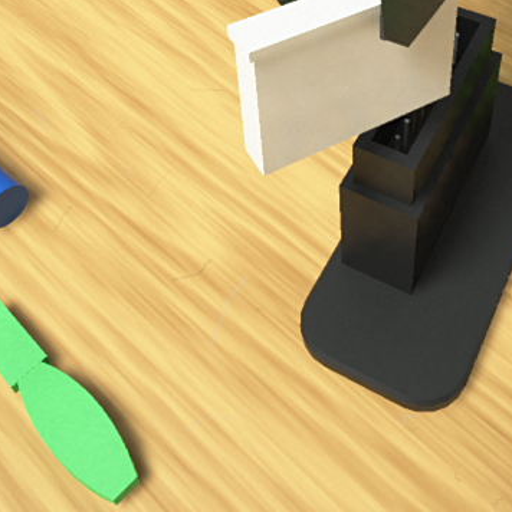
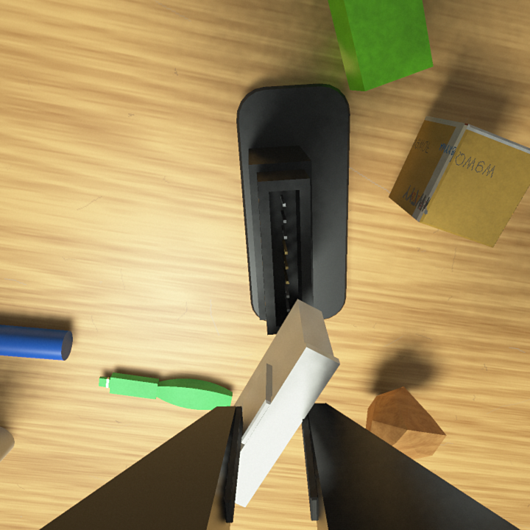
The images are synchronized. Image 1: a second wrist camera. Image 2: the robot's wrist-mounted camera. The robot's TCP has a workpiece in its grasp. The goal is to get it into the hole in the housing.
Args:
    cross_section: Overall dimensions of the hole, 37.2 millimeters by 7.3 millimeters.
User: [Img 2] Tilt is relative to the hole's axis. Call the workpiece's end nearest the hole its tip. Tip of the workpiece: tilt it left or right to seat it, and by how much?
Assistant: Left by 2°
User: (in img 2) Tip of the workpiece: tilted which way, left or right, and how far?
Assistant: 2° to the right
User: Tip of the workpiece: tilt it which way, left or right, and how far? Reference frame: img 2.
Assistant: 2° to the left
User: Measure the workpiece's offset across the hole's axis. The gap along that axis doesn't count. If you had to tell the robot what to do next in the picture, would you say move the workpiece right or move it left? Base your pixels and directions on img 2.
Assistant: I'd say move it right.
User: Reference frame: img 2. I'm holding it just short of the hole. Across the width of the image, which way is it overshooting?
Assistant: To the left.
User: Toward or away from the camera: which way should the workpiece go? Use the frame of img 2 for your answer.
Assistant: Toward the camera
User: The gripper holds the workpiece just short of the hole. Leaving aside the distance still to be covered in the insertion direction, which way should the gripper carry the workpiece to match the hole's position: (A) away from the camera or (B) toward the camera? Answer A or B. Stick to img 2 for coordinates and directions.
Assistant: B
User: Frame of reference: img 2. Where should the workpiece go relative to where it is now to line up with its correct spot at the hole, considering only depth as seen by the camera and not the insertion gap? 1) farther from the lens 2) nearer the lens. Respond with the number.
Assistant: 2
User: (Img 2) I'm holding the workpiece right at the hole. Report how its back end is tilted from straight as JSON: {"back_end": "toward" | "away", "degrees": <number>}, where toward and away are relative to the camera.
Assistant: {"back_end": "toward", "degrees": 7}
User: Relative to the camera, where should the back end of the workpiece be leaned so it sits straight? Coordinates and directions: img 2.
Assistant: Away from the camera
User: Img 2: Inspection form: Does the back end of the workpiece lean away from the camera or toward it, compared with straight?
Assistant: The back end leans 7° toward the camera.
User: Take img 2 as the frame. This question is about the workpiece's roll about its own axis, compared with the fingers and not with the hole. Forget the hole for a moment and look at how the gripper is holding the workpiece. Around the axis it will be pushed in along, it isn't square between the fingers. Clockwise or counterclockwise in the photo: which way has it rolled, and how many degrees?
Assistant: clockwise, 31 degrees
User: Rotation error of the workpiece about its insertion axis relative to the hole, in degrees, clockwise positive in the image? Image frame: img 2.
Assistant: +32
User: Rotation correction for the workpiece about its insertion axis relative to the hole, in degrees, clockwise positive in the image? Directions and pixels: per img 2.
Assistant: -32
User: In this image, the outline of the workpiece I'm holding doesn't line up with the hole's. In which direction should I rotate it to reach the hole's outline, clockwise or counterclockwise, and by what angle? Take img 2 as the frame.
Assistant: Counterclockwise, 32°.
